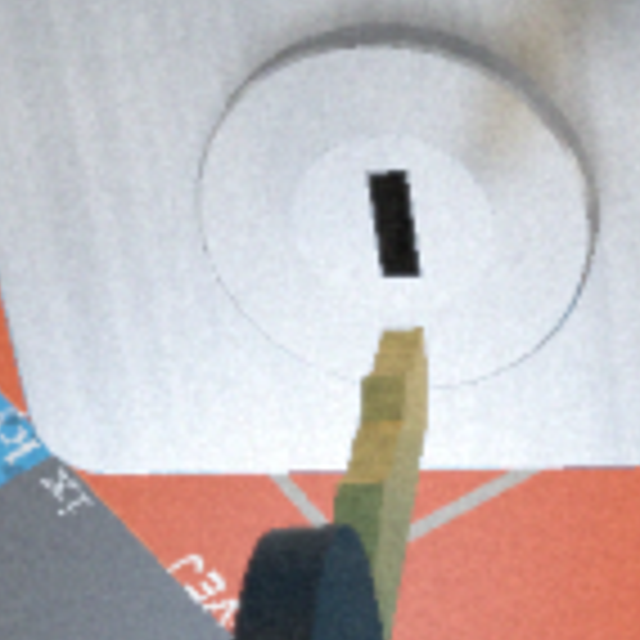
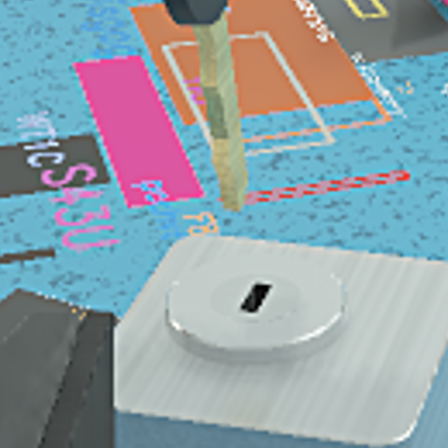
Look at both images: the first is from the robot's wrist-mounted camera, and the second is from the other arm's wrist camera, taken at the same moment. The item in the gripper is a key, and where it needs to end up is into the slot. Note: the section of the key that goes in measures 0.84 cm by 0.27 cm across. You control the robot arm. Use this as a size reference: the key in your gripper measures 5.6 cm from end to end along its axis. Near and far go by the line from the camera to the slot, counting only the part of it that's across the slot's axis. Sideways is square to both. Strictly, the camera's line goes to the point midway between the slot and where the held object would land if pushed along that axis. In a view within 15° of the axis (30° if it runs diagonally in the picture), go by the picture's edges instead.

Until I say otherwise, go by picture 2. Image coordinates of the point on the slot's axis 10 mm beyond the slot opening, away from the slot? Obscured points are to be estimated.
(253, 241)
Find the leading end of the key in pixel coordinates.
(234, 207)
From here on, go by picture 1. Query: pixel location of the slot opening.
(394, 224)
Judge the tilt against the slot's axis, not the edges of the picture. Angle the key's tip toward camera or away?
toward
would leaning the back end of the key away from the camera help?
yes
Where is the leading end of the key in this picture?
(404, 344)
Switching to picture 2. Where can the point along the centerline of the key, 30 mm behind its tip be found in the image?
(208, 28)
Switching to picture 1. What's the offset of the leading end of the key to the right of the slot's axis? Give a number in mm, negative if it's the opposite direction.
3.7
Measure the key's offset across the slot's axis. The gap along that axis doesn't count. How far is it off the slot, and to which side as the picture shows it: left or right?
3.7 mm to the right
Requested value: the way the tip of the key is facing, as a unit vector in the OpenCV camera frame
[-0.08, -0.46, 0.89]
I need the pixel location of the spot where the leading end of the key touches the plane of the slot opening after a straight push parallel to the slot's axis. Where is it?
(443, 241)
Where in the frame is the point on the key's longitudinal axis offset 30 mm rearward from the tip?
(351, 611)
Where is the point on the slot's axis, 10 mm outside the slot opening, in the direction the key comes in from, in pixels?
(365, 291)
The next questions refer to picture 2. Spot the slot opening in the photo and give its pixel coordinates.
(255, 297)
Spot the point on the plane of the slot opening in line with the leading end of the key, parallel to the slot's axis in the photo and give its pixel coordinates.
(237, 290)
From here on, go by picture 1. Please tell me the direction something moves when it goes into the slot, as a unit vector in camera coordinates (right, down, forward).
[0.01, -0.47, 0.88]
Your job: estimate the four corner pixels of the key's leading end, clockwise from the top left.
(381, 329), (423, 327), (427, 360), (386, 362)
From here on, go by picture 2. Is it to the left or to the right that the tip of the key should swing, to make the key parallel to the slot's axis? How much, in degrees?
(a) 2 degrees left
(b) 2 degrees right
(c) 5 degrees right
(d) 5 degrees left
d
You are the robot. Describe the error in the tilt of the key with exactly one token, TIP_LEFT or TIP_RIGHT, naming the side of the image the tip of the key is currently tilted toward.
TIP_RIGHT
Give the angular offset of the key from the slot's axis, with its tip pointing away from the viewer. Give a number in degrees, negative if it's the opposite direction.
-1
